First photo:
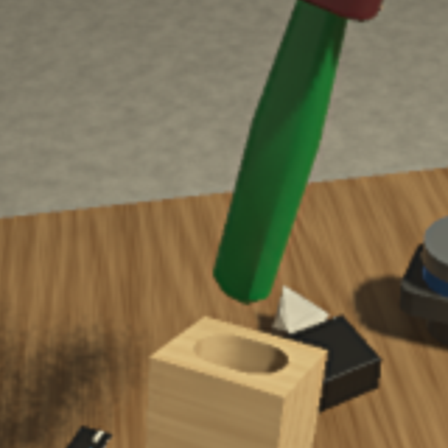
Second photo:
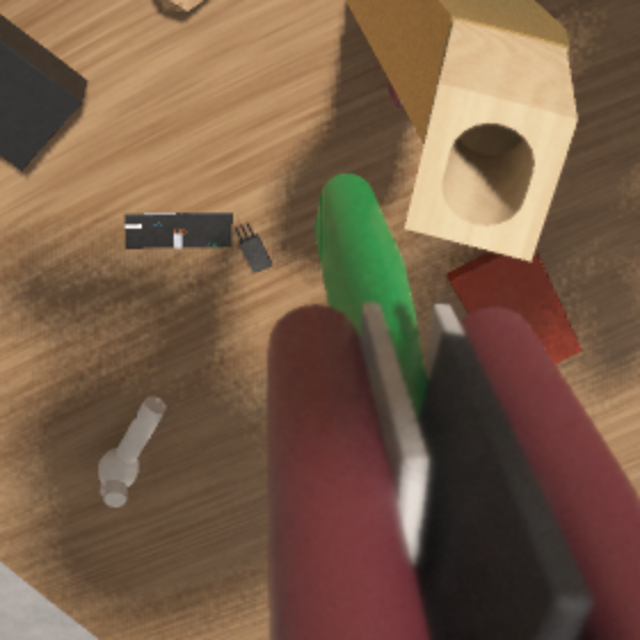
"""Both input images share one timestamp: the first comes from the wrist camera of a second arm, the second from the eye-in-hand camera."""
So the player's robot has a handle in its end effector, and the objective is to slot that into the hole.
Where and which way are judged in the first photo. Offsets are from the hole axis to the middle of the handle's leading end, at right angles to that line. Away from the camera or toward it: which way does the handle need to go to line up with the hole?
toward
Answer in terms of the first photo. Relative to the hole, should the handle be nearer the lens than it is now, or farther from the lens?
Nearer
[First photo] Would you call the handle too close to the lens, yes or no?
No
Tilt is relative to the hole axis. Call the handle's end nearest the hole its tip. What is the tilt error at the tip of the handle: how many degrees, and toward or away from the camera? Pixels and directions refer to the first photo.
18° away from the camera
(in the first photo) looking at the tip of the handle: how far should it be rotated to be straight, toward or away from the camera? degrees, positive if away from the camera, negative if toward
-18°
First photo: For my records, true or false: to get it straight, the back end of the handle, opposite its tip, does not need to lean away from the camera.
False
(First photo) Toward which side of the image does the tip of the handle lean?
Left
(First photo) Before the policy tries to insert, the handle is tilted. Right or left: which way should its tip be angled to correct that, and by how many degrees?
Right, 9 degrees
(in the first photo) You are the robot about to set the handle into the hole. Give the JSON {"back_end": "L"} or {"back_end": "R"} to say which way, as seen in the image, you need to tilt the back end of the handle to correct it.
{"back_end": "L"}
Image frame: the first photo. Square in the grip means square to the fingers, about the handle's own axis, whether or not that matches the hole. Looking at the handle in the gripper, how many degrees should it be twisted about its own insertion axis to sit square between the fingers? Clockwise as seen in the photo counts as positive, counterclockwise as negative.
-9°
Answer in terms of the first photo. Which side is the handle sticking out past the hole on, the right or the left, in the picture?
left
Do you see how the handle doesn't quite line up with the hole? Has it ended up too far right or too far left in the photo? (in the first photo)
It's ended up too far left.
